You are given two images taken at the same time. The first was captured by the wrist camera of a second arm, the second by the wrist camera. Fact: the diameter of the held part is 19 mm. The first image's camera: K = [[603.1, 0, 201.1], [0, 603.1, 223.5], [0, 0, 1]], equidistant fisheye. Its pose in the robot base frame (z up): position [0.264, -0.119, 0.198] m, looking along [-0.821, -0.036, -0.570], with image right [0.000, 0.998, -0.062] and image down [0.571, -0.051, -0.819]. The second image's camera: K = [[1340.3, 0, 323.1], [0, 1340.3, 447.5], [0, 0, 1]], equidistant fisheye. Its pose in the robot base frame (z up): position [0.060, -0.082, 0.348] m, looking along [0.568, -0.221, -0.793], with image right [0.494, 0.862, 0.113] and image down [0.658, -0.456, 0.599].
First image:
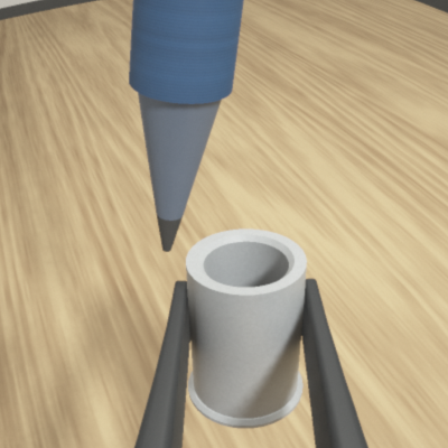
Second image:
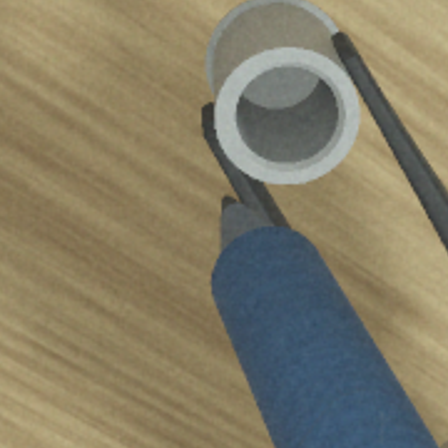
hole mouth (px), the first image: (246,259)
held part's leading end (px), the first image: (166,249)
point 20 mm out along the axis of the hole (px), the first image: (246,179)
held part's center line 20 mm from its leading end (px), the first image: (173,167)
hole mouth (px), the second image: (287,117)
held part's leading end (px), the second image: (226,199)
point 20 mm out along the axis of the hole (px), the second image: (294,151)
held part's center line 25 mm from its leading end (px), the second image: (252,250)
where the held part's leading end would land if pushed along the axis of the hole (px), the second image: (226,187)
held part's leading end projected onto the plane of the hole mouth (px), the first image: (168,275)

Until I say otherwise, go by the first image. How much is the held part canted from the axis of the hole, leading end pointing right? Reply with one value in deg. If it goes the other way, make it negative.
-8

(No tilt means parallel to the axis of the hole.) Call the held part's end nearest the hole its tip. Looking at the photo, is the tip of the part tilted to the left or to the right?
To the left.

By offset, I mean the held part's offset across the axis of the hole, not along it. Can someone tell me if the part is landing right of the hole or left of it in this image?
It's landing left of it.

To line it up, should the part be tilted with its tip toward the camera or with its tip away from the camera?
Tilt it 5° with its tip toward the camera.

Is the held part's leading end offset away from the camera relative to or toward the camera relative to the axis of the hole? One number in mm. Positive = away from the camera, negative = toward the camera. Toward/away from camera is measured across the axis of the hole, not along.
-5.5
